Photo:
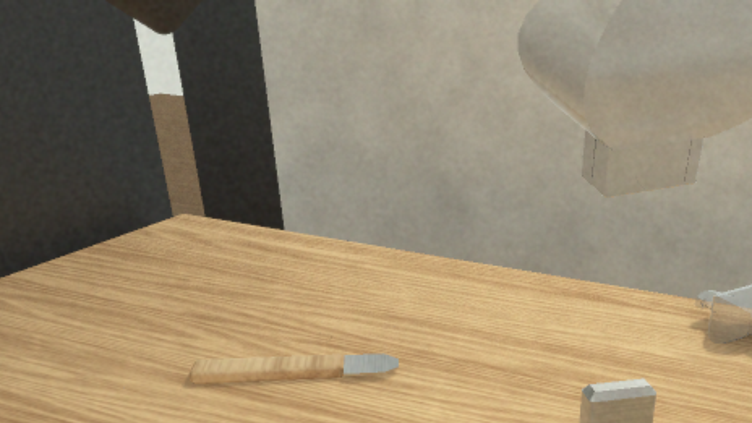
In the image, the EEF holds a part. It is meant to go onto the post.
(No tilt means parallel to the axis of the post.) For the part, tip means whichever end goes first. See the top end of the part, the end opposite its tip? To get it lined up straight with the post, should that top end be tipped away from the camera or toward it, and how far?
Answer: Away from the camera, 11 degrees.
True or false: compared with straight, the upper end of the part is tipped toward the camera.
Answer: True
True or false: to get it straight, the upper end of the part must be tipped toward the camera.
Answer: False
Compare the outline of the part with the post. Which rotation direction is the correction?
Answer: Clockwise
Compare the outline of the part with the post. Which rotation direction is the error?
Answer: Counterclockwise
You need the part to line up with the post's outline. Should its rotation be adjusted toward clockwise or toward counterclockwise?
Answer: It should be adjusted toward clockwise.
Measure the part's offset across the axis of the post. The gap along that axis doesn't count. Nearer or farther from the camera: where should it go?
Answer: farther
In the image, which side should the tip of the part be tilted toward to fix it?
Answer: Right
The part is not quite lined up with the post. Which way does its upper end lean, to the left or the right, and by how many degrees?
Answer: To the right, 2°
